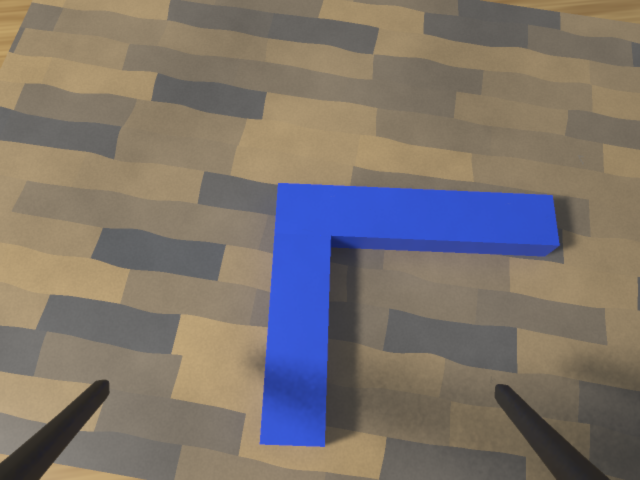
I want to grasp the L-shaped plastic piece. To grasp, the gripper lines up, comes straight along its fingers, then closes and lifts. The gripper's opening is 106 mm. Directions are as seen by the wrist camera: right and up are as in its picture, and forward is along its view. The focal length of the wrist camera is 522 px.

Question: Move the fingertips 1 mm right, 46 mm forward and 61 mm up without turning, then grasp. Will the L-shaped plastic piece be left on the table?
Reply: Yes.

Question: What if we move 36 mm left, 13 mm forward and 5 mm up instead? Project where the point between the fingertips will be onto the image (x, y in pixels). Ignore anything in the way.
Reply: [184, 360]

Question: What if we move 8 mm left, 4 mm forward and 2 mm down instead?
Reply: [275, 392]

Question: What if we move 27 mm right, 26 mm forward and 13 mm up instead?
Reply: [388, 325]

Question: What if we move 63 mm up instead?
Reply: [302, 159]

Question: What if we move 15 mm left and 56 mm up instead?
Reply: [250, 186]

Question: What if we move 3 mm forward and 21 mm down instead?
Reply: [304, 459]

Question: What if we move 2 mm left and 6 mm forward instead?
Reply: [298, 383]
